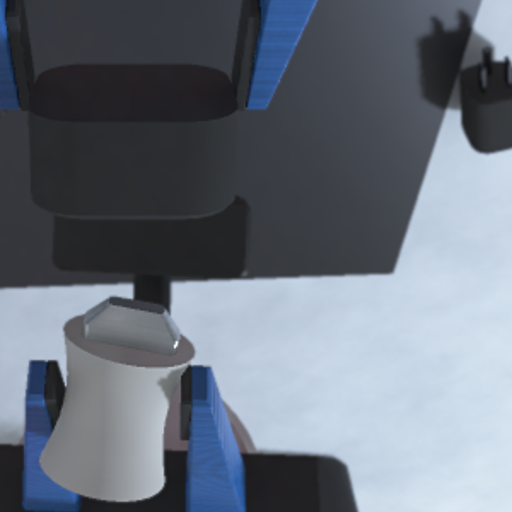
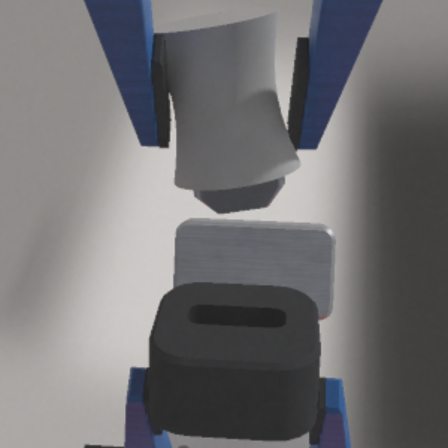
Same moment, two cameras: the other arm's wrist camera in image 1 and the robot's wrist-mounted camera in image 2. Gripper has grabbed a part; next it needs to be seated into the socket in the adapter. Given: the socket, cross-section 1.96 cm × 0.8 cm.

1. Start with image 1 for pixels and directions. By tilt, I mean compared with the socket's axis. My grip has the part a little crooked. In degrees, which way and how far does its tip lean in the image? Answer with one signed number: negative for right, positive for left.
-10.4°
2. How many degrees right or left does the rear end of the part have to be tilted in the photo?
10.4° right.
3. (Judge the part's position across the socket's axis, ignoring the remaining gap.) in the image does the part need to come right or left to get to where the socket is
left
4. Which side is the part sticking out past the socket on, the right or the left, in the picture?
right
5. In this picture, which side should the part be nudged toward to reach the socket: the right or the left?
It should be nudged toward the left.
